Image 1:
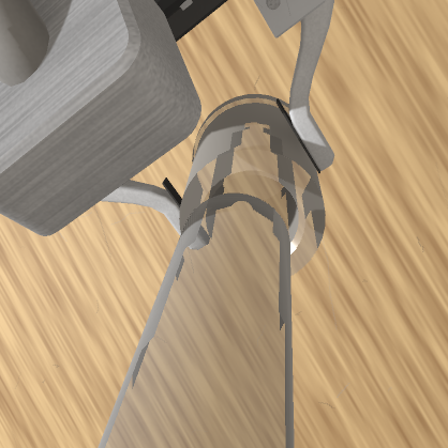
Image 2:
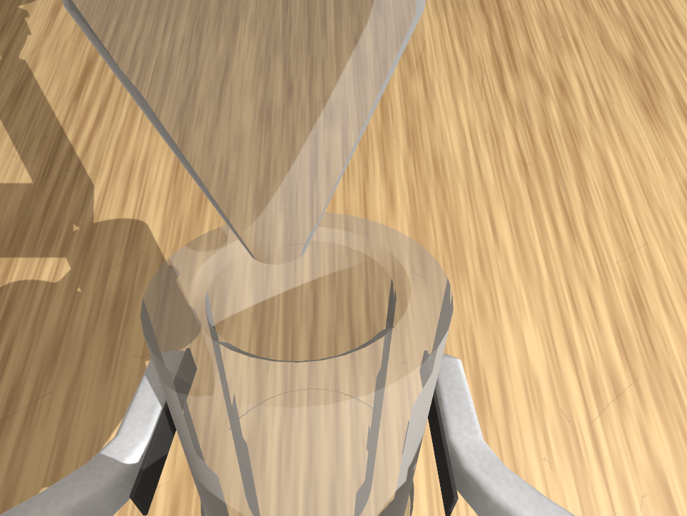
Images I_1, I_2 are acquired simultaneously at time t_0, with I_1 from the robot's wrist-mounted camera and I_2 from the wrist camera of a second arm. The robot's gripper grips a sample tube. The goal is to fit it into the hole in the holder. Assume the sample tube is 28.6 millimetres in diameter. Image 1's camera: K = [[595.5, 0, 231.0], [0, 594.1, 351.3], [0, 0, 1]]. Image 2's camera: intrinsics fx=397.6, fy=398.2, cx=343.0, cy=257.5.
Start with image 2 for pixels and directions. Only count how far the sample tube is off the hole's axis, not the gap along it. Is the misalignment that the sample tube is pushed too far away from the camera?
No
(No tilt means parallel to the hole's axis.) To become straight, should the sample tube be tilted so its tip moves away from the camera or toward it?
It should be tilted so its tip moves toward the camera.
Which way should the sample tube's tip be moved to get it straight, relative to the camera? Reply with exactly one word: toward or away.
toward
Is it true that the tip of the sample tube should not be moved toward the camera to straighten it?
No
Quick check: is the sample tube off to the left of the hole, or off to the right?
It's off to the left.
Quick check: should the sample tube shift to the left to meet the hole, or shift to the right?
It should shift to the right.
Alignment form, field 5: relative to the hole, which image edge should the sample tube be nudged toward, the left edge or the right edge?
Right edge
